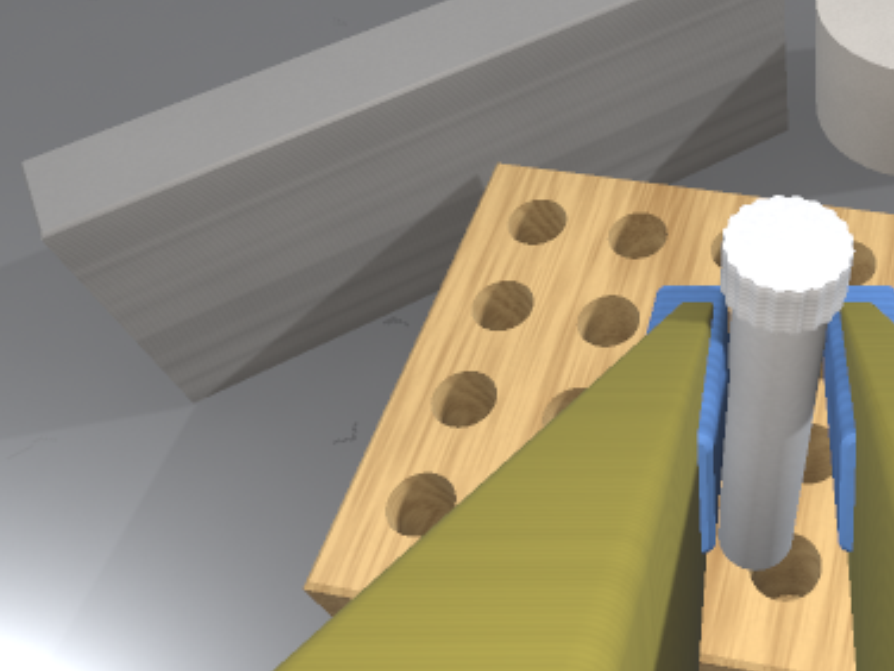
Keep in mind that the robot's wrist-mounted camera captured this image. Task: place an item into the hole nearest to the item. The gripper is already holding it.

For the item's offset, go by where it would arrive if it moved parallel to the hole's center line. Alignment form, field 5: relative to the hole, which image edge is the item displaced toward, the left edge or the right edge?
Left edge
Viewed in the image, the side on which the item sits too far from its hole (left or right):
Left
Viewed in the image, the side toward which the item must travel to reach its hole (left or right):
Right
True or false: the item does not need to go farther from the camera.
False
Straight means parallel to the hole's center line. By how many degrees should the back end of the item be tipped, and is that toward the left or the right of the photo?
6°, toward the left.
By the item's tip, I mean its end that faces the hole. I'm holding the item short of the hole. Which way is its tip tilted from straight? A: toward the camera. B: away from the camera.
A
